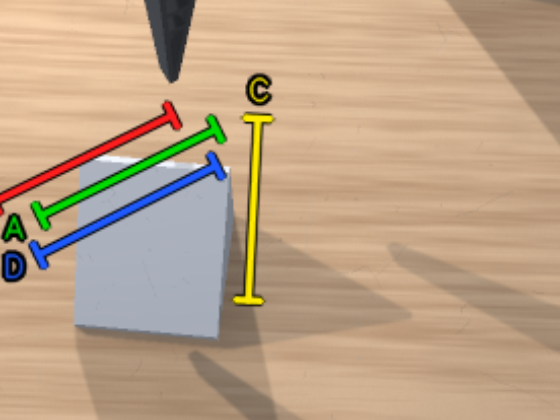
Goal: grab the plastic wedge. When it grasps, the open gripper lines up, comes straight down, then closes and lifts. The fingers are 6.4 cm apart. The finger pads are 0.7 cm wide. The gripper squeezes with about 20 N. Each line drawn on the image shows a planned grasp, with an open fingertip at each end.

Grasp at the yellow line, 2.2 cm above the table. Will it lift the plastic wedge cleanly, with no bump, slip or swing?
No
